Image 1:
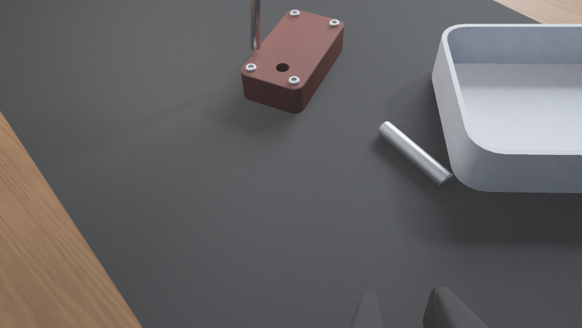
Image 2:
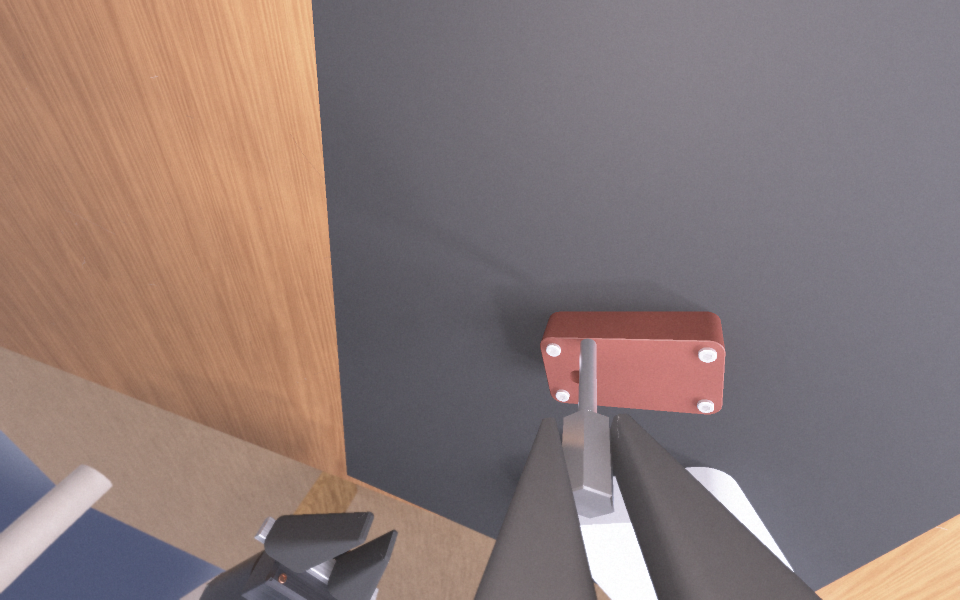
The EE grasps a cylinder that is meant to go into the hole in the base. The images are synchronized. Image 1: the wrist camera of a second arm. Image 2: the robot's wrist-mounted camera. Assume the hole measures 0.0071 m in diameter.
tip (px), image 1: x=255, y=47
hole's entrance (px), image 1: x=282, y=67
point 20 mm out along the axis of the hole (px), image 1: x=280, y=35
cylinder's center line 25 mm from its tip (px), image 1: x=255, y=3
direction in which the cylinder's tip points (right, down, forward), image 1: [-0.06, 0.70, 0.71]
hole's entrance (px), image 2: x=578, y=377
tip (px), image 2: x=588, y=344
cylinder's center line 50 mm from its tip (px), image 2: x=587, y=464
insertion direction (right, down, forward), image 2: [0.33, -0.57, 0.76]
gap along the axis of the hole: 2.6 mm
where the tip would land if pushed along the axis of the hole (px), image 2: x=589, y=340
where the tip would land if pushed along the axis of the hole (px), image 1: x=255, y=51

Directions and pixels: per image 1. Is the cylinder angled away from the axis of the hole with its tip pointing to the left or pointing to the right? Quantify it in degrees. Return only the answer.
left, 5.6°

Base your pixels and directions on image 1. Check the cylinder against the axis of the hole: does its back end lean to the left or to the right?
right

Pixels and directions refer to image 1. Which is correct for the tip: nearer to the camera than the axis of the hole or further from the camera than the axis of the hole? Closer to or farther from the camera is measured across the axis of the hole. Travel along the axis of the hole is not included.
further

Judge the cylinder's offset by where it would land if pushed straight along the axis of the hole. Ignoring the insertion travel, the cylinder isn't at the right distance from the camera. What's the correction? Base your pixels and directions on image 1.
Bring it closer to the camera.

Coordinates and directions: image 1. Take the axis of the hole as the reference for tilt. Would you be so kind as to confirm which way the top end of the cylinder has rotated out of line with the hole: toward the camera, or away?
Away

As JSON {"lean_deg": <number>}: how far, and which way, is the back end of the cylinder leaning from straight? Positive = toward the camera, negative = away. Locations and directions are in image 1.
{"lean_deg": -5.2}
